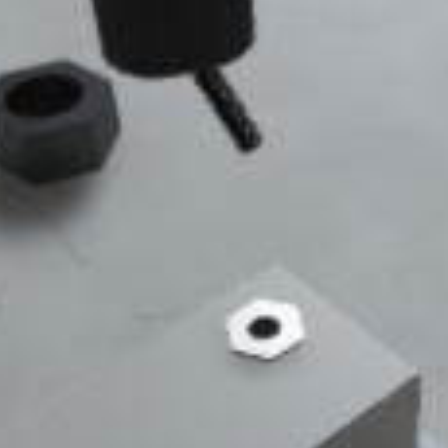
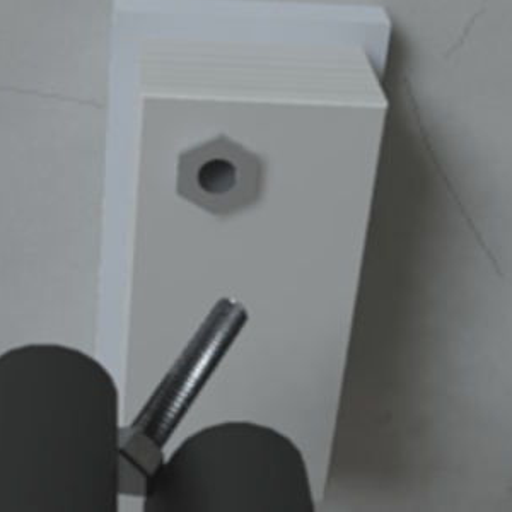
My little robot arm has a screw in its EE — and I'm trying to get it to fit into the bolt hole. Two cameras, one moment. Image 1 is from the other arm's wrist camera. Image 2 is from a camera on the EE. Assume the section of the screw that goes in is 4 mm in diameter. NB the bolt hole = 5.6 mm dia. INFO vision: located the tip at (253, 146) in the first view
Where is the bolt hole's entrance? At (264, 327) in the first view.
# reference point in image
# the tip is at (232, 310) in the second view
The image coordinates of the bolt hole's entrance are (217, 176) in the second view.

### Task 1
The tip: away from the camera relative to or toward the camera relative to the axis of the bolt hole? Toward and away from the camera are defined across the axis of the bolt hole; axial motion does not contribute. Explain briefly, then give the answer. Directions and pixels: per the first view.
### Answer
The first view: tip at (253, 146), bolt hole at (264, 327)
The second view: tip at (232, 310), bolt hole at (217, 176)
Let g be the gap along the axis, d the offset away from the first view's camera, and s the offset to the right in the first view
s ≈ 1.0 mm
In the first view it looks 24.0 mm out along the axis: 0.7 g + 0.71 d = 24.0
In the second view it looks 14.7 mm out along the axis: 0.51 g - 0.63 d - 0.59 s = 14.7
Solving: g = 32.3 mm, d = 1.9 mm
Answer: away
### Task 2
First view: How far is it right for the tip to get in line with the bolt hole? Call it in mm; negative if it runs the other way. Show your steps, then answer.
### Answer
Tip at (253, 146), bolt hole at (264, 327)
Gap along the axis ≈ 32.3 mm
Pushed straight in, it lands at (270, 318)
Its miss has a component of 6.9 px right
Scale that way ≈ 6.64 px/mm
Offset = 6.9 / 6.64 = 1.0 mm
Answer: -1.0
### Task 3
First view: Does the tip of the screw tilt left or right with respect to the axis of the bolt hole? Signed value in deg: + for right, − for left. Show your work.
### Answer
Tip at (253, 146)
10 mm back along its center line: (212, 83)
If it were straight, that would be at (246, 83)
The difference has a component of 34.5 px left
At about 7.82 px/mm, that's 34.5 / 7.82 = 4.4 mm
Its tail end leans asin(4.4 / 10) = 26° that way, so its tip points right
Answer: 26
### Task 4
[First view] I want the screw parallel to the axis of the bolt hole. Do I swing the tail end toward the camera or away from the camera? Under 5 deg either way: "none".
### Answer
toward
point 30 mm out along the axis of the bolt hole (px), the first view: (247, 170)
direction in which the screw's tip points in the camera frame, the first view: [0.49, 0.79, 0.37]
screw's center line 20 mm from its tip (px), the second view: (141, 444)
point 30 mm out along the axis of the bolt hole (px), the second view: (238, 312)
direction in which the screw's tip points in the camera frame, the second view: [0.51, -0.49, 0.70]
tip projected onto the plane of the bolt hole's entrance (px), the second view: (211, 163)
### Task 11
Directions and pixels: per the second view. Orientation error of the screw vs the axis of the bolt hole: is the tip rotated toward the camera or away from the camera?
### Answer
toward
